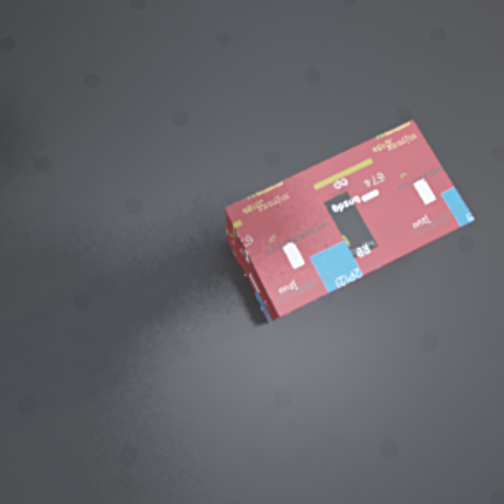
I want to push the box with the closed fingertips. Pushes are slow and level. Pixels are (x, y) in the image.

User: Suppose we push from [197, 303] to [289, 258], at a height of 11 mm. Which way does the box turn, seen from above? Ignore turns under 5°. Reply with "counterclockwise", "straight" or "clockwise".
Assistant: straight
